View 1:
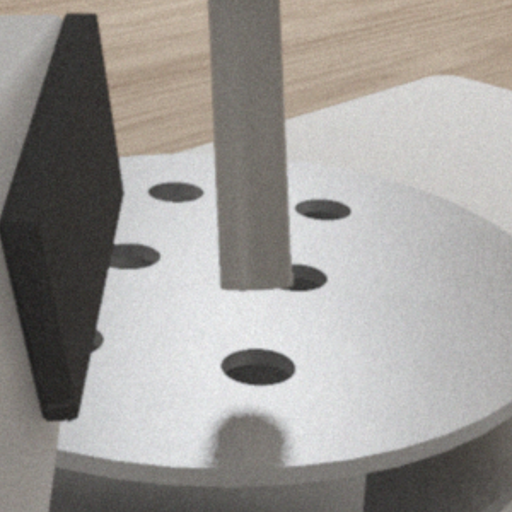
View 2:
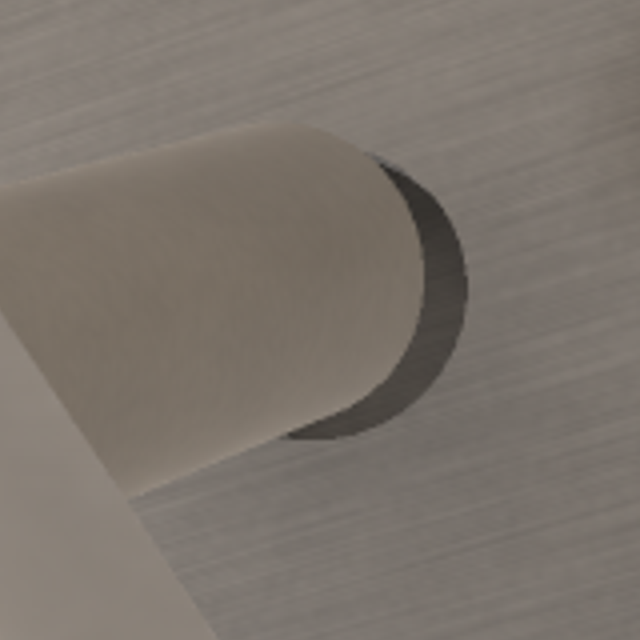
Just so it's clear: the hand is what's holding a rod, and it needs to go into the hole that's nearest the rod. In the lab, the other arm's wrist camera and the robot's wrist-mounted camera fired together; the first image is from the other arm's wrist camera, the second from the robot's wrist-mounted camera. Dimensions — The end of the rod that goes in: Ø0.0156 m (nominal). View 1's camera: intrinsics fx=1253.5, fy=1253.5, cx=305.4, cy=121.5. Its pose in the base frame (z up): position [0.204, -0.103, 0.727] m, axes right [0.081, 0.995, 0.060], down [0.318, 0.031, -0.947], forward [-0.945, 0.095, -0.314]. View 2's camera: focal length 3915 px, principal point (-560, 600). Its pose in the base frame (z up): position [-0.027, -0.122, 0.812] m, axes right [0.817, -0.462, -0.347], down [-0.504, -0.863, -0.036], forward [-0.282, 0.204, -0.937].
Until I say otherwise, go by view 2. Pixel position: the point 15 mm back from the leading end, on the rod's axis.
(158, 312)

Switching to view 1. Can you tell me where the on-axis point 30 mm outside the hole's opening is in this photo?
(265, 241)

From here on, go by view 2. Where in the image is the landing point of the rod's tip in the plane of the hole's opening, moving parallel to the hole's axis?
(328, 312)

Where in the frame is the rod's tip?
(277, 273)

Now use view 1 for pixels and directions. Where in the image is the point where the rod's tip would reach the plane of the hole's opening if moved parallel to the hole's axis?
(252, 366)

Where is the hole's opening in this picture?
(258, 366)

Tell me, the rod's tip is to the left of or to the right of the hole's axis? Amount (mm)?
1.4 mm left

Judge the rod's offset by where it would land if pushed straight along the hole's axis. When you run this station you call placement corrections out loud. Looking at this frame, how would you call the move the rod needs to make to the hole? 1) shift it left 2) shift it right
2

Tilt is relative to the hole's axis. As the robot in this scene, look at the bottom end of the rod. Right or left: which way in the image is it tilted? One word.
right

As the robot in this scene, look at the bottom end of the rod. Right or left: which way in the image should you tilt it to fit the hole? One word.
left

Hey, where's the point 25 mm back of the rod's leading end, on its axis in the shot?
(251, 170)

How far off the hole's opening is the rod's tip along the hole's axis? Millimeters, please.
19.4 mm

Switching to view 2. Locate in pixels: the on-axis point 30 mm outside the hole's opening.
(231, 225)

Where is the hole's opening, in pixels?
(314, 292)

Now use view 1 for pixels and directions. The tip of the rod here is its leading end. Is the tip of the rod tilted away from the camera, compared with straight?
No

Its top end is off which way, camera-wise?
Away from the camera.

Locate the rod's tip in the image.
(256, 286)

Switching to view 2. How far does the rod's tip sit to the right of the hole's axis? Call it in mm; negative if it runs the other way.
+0.7

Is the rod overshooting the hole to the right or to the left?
right
